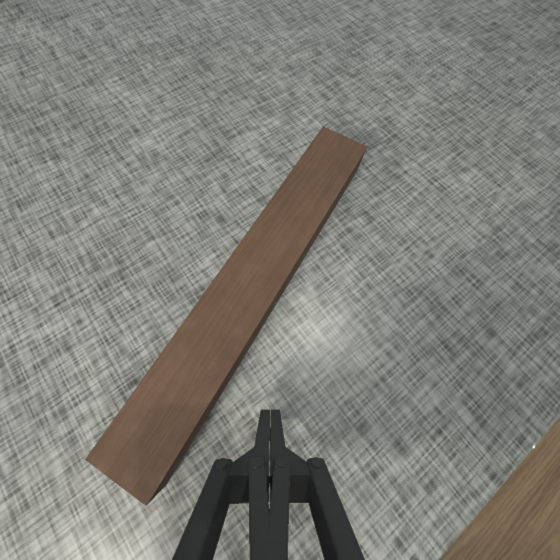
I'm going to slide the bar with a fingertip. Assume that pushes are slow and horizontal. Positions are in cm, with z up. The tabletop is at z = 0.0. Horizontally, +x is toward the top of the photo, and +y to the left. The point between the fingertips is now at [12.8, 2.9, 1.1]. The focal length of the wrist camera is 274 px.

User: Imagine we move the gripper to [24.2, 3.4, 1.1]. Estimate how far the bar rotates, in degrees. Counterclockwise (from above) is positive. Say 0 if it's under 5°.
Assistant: 0

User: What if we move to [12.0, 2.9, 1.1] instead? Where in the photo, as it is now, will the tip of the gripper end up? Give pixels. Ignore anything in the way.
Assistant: [269, 438]
